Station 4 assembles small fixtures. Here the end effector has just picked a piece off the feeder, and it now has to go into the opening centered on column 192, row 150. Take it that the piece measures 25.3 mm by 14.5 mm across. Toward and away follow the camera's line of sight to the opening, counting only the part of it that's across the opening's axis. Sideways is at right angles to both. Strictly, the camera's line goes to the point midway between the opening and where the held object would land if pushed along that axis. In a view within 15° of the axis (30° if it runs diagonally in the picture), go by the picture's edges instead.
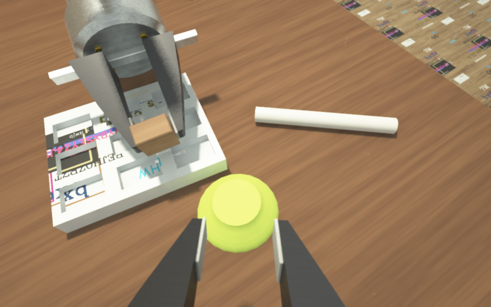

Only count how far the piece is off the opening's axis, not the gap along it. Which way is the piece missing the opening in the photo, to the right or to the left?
It's missing it to the left.

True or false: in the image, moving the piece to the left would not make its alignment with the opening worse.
False

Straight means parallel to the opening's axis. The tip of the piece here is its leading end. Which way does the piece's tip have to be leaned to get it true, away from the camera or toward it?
Toward

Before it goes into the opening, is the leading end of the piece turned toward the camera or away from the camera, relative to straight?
away
